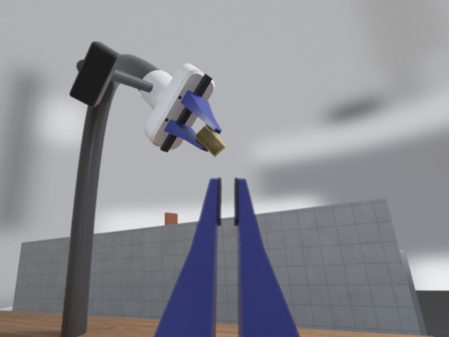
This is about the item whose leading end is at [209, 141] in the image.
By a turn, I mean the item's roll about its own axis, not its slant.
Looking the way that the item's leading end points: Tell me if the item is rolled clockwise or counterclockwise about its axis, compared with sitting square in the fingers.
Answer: Counterclockwise
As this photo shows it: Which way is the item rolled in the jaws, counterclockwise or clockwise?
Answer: Clockwise
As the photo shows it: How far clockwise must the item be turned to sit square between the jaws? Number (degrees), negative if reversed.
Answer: -13
